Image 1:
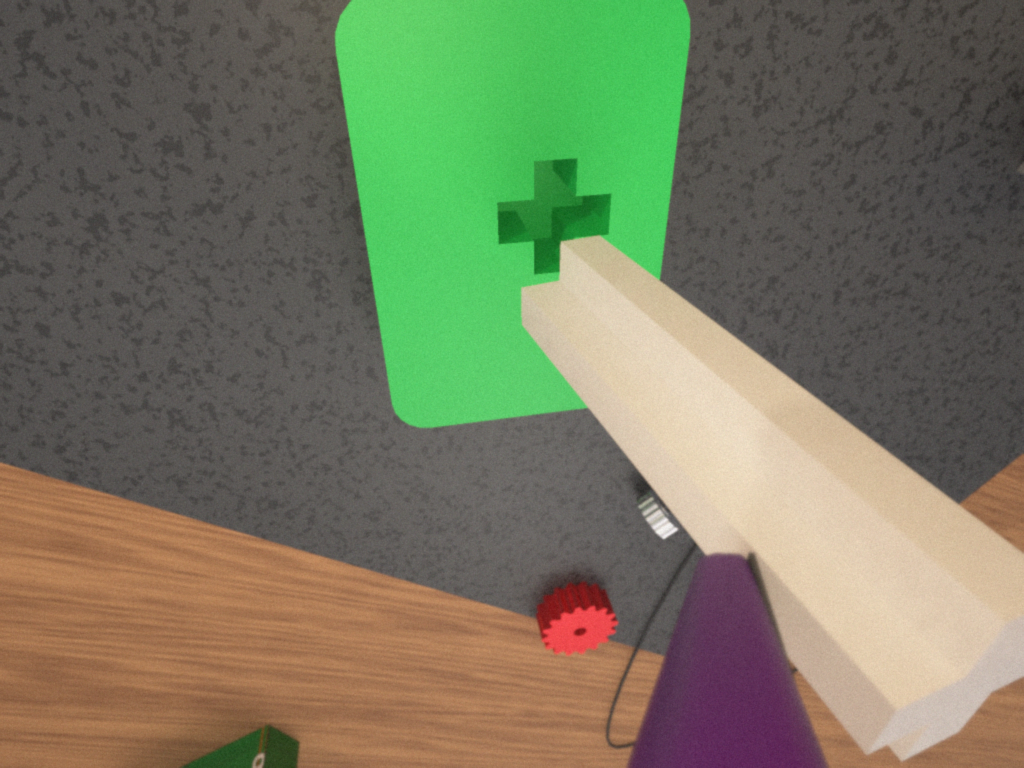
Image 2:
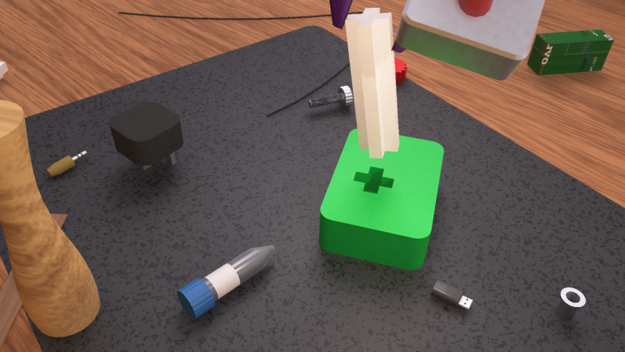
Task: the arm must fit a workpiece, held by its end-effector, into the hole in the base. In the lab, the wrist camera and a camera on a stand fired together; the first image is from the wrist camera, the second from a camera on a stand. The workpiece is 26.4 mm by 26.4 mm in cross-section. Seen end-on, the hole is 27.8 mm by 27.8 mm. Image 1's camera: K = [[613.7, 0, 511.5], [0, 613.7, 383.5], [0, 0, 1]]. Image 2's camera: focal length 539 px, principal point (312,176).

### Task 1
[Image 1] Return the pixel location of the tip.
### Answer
(577,295)
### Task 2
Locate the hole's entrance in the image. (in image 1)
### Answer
(554,219)
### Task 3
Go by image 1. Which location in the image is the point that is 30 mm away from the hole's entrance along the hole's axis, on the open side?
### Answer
(590,268)
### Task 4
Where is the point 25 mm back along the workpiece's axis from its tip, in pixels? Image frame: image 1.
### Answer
(634,351)
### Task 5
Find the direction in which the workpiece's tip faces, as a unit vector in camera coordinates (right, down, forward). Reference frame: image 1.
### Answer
[-0.36, -0.53, 0.77]
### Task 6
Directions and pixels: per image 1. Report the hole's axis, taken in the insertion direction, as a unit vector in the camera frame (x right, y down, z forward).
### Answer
[-0.18, -0.55, 0.82]
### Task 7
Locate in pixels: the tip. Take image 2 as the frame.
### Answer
(379,147)
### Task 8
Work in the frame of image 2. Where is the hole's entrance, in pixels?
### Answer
(373,179)
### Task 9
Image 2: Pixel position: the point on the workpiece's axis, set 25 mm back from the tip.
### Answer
(376,116)
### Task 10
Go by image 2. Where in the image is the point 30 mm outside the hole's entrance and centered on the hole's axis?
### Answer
(378,146)
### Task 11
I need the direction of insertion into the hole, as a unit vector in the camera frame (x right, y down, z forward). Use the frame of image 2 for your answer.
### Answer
[-0.02, 0.75, 0.66]
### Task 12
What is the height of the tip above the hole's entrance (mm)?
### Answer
22.1 mm
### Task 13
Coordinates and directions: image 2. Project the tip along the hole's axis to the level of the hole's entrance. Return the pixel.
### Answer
(376,171)
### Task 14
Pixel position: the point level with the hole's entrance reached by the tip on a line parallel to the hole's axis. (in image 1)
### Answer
(553,257)
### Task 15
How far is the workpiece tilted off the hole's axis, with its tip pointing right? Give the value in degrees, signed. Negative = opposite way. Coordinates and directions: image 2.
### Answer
10
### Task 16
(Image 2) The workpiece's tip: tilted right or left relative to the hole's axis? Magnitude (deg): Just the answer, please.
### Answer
right, 10°
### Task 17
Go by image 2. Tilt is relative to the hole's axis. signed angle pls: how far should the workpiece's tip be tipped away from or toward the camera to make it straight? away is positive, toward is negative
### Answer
+2°
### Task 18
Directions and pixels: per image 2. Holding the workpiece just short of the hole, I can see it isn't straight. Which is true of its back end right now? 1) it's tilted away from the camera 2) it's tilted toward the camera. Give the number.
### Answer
1
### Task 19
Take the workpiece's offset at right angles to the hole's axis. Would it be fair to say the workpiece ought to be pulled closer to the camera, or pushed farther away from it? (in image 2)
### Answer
pulled
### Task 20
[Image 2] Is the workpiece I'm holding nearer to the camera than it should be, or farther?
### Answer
It's farther than it should be.
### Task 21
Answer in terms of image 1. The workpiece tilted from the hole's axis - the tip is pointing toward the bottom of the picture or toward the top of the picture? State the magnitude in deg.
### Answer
up, 1°
